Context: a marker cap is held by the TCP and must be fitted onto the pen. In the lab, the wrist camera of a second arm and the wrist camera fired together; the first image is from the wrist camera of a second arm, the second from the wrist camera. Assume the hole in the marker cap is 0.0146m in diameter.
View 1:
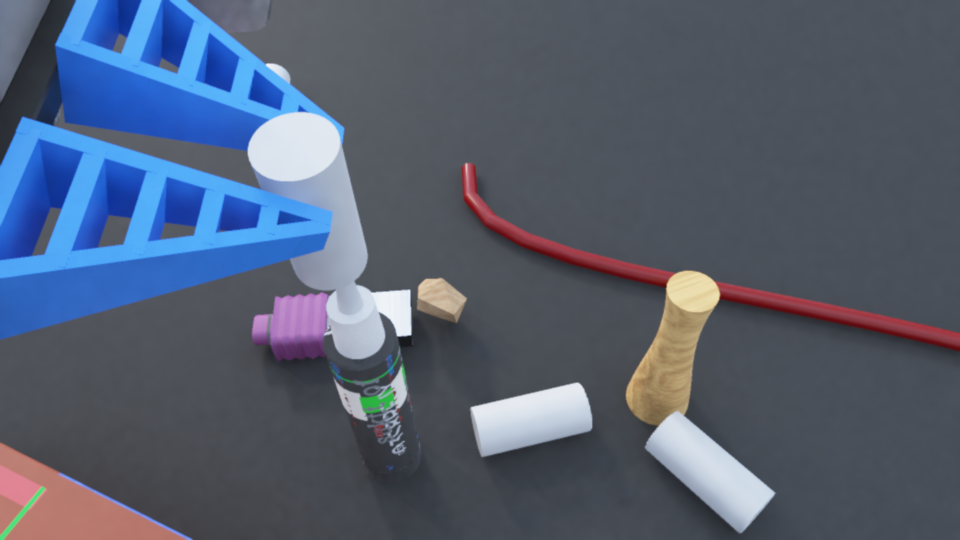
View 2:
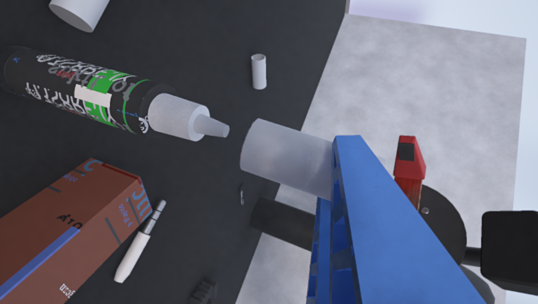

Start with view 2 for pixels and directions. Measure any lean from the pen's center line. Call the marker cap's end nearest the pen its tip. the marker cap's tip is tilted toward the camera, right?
yes
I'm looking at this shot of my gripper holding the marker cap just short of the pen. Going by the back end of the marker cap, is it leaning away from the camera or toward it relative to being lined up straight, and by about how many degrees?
Away from the camera, 6°
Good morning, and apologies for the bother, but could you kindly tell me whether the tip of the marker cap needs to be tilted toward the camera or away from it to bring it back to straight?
Away
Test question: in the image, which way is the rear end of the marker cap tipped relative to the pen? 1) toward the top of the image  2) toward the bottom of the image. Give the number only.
2
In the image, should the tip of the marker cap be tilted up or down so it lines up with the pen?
down
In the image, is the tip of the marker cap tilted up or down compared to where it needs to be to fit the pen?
up
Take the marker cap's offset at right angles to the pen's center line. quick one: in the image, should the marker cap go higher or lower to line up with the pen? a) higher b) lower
a
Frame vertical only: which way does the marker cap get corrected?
Toward the top
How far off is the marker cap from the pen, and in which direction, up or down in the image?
2 mm down
